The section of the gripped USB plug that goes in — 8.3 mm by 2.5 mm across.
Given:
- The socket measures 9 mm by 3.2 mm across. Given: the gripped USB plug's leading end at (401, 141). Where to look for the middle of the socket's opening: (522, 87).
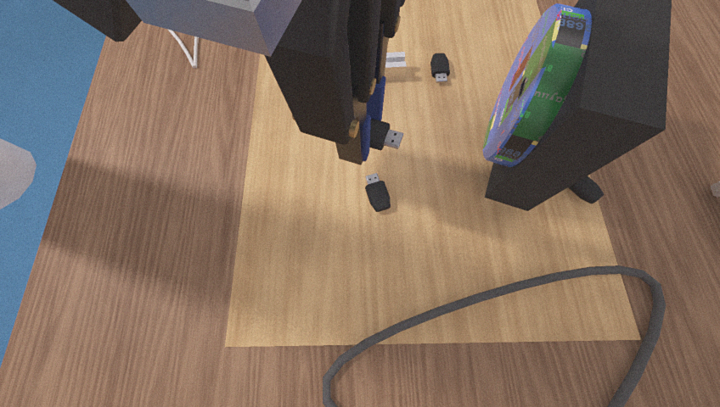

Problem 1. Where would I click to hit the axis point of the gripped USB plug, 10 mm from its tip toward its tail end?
(379, 135)
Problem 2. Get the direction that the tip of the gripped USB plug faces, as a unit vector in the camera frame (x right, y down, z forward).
[0.94, 0.30, -0.19]
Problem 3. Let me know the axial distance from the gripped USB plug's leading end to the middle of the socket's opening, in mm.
43.8 mm
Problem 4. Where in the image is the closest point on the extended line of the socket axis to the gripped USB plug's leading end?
(429, 63)
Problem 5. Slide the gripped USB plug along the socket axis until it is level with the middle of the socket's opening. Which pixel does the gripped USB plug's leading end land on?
(501, 171)
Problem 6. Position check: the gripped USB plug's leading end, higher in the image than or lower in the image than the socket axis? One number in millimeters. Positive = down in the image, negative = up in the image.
35.3
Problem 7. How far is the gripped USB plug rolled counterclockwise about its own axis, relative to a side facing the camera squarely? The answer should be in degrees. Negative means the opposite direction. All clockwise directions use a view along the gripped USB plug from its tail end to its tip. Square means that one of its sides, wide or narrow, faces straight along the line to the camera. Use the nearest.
32
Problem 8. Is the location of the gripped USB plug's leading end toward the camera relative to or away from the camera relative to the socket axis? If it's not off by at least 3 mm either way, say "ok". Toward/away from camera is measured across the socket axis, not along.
Toward
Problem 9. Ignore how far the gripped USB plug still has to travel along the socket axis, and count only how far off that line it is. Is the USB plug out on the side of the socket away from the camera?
No
